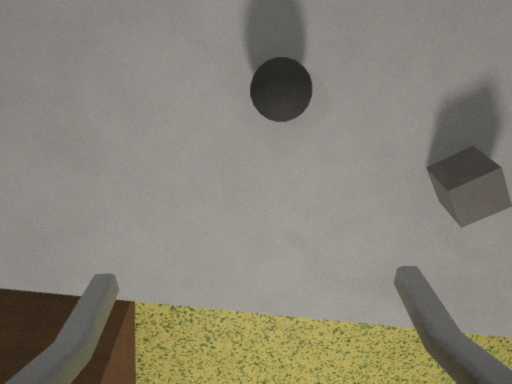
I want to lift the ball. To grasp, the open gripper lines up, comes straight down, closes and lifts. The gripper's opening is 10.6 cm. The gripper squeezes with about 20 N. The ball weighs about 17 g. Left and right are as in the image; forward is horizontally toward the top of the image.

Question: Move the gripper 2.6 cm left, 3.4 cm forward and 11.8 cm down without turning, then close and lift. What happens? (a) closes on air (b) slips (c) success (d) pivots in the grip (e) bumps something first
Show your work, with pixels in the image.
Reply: Open fingertips: [123, 103] and [296, 99]
Their height above the table: 2.1 cm
Way in: a finger hits the ball at [300, 99].
Answer: e

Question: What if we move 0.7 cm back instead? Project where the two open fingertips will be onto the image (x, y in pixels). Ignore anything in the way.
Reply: [120, 295] and [391, 288]

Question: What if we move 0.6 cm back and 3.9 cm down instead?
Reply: [144, 233] and [365, 228]

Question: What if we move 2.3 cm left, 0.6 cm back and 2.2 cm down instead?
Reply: [83, 256] and [323, 250]

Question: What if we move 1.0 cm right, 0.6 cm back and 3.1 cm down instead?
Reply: [163, 243] and [391, 238]

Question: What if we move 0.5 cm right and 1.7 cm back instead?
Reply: [137, 313] and [399, 306]

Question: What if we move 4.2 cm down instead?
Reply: [144, 219] and [364, 214]

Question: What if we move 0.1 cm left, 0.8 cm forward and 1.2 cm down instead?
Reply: [120, 248] and [385, 241]
